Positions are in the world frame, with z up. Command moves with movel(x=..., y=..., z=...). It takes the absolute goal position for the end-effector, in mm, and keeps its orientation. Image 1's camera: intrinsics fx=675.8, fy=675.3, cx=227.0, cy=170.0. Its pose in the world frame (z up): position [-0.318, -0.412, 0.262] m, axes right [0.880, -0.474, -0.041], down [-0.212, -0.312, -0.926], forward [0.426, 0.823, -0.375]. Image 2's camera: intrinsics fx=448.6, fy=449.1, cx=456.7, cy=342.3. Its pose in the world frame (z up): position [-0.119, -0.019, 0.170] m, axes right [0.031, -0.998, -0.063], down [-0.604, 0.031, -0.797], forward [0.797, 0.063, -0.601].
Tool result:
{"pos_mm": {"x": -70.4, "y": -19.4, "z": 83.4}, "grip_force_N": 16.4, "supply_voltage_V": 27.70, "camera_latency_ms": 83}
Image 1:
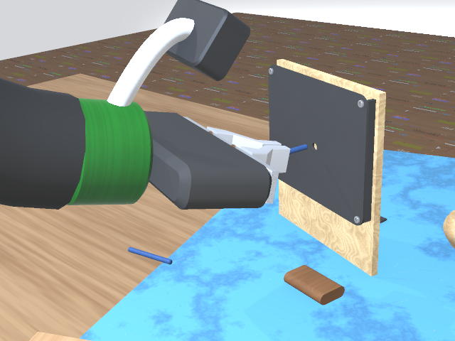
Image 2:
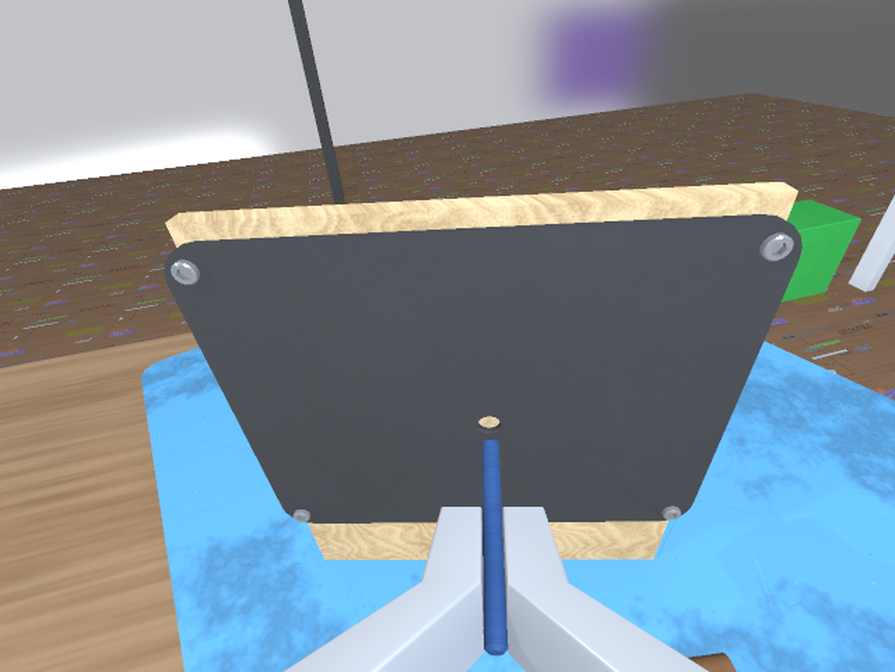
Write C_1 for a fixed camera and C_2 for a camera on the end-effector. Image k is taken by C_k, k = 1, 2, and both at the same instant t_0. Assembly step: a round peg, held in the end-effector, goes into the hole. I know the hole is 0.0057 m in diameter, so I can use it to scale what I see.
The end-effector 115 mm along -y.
movel(x=-70.4, y=-134.4, z=83.4)

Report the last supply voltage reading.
27.70 V

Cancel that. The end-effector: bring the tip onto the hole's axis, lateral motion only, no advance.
movel(x=-70.4, y=-19.3, z=81.9)
